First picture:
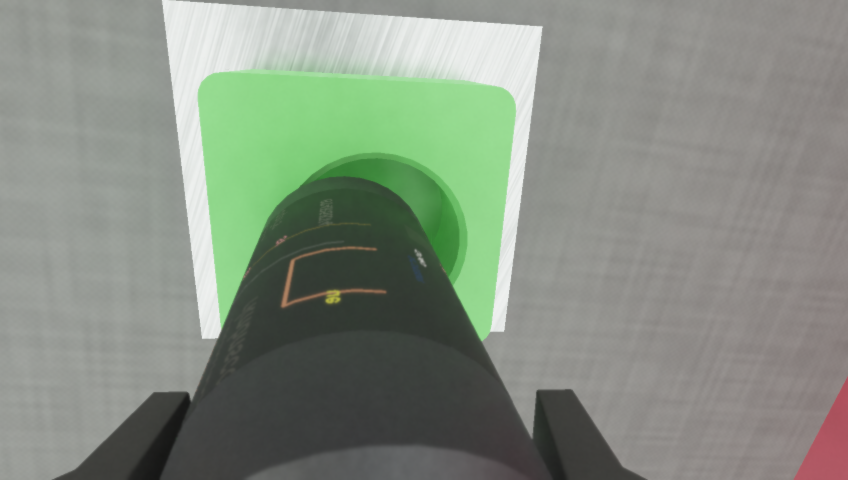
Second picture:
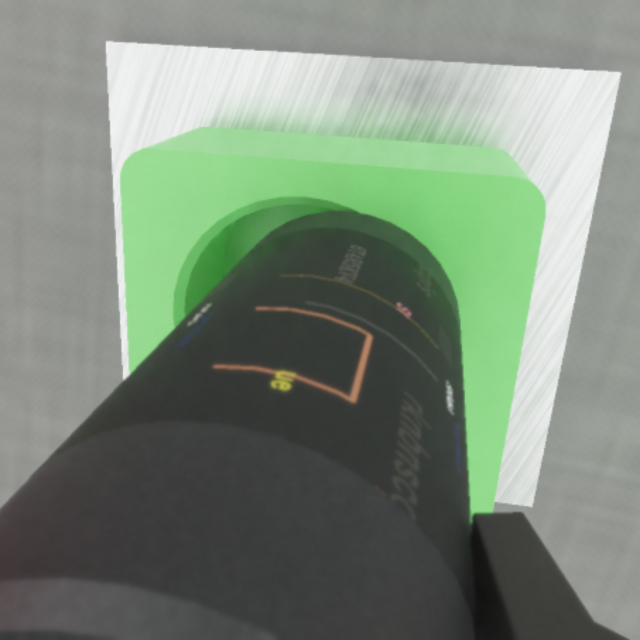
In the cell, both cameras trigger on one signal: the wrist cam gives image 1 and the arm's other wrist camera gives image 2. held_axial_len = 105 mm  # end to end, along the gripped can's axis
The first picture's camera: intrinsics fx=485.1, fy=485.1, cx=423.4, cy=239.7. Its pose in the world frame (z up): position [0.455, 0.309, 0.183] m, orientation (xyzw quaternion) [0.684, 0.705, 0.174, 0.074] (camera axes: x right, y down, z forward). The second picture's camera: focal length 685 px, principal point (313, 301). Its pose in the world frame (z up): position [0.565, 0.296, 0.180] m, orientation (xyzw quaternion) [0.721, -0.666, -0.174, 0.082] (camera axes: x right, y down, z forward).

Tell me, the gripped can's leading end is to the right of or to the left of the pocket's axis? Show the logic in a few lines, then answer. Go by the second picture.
Leading end at (342, 321), pocket at (299, 325)
Gap along the axis ≈ 1.0 mm
Pushed straight in, it lands at (342, 320)
Its miss has a component of 39.2 px to the right
Scale that way ≈ 4.68 px/mm
Offset = 39.2 / 4.68 = 8.4 mm
=> Right

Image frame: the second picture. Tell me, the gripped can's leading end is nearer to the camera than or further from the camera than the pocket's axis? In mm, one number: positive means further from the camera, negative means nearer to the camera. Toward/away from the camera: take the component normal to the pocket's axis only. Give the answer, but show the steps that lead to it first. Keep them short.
The second picture: leading end at (342, 321), pocket at (299, 325)
The first picture: leading end at (344, 254), pocket at (375, 246)
Let g be the gap along the axis, d the offset away from the second picture's camera, and s the offset to the right in the second picture
s ≈ 8.4 mm
In the second picture it looks -4.3 mm out along the axis: 0.41 g + 0.91 d - 0.06 s = -4.3
In the first picture it looks 1.5 mm out along the axis: 0.36 g - 0.87 d - 0.34 s = 1.5
Solving: g = 1.0 mm, d = -4.6 mm
=> -4.6
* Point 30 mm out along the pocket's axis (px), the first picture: (380, 289)
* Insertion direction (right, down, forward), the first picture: [-0.13, -0.35, 0.93]
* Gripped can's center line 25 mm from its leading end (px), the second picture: (322, 373)
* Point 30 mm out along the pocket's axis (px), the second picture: (271, 391)
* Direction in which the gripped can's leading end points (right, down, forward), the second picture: [0.18, -0.34, 0.92]
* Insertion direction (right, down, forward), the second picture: [0.14, -0.35, 0.93]
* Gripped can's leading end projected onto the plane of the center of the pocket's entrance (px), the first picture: (344, 253)
